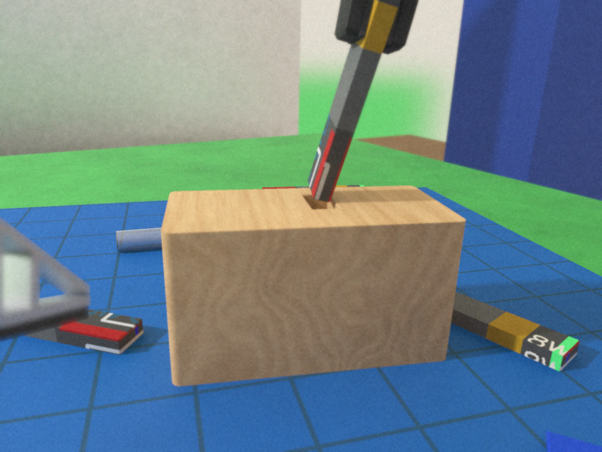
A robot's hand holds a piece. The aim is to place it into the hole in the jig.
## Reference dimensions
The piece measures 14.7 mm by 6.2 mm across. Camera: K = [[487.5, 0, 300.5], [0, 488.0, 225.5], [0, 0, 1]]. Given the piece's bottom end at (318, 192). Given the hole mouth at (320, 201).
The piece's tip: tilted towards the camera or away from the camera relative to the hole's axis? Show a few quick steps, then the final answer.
If it were straight, the piece would be seen about 75° from end-on
It's seen about 68° from end-on
Its top leans 75 - 68 = 7° towards the camera, so its tip points away from the camera
Answer: Away
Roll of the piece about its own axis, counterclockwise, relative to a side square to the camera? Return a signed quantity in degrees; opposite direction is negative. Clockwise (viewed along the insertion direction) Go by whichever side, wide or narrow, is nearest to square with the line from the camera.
16
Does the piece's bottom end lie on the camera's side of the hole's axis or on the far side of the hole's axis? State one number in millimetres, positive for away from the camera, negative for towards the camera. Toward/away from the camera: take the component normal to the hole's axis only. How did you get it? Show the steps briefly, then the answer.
Tip at (318, 192), hole at (320, 201)
Gap along the axis ≈ 2.0 mm
Pushed straight in, it lands at (318, 197)
Its miss has a component of 3.4 px away from the camera
Scale that way ≈ 0.79 px/mm
Offset = 3.4 / 0.79 = 4.3 mm
Answer: 4.3
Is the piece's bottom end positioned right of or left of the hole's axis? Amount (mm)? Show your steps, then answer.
Tip at (318, 192), hole at (320, 201)
Gap along the axis ≈ 2.0 mm
Pushed straight in, it lands at (318, 197)
Its miss has a component of 2.8 px left
Scale that way ≈ 2.82 px/mm
Offset = 2.8 / 2.82 = 1.0 mm
Answer: 1.0 mm left
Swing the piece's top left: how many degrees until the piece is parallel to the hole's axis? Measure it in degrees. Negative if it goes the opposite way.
15
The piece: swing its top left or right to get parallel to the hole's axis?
Left
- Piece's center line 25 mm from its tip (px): (340, 126)
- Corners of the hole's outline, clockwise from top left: (302, 194), (327, 193), (340, 208), (312, 209)
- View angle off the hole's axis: 74°
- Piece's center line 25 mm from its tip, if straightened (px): (320, 121)
